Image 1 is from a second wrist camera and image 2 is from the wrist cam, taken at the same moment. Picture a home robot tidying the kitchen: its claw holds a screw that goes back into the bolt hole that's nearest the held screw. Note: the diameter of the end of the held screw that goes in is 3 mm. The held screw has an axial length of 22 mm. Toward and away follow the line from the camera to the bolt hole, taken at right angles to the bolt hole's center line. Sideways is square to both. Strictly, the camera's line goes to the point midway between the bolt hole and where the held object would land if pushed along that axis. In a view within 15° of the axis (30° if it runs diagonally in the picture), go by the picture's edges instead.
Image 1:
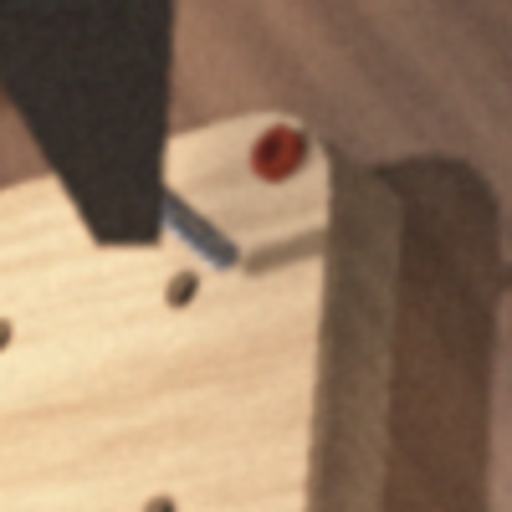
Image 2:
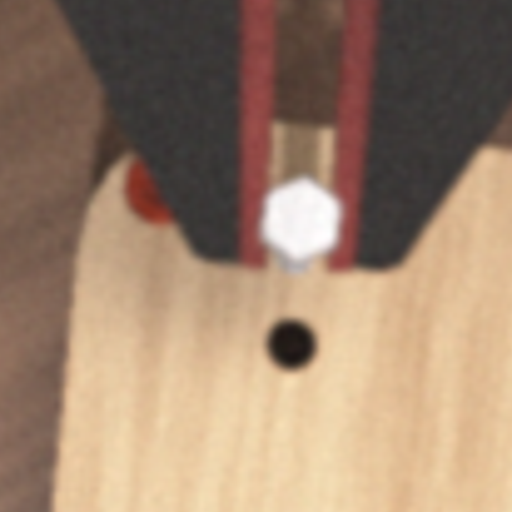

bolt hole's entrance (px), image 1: (181, 288)
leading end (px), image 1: (226, 258)
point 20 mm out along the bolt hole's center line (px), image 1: (33, 189)
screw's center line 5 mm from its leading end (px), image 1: (197, 233)
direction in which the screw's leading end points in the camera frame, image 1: [0.49, 0.31, 0.81]
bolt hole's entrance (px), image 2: (291, 345)
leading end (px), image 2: (295, 254)
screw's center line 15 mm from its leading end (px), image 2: (298, 231)
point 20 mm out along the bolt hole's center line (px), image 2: (288, 362)
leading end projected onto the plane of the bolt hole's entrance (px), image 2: (295, 253)
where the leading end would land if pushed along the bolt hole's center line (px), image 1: (240, 268)

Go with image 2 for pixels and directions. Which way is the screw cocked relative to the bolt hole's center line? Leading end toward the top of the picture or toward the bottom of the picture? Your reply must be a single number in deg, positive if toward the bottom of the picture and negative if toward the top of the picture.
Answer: +6

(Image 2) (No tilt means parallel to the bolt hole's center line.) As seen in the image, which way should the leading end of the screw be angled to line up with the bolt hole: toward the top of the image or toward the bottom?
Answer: top

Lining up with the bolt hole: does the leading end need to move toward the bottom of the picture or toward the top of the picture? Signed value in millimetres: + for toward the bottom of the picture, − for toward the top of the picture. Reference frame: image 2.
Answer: +6.5
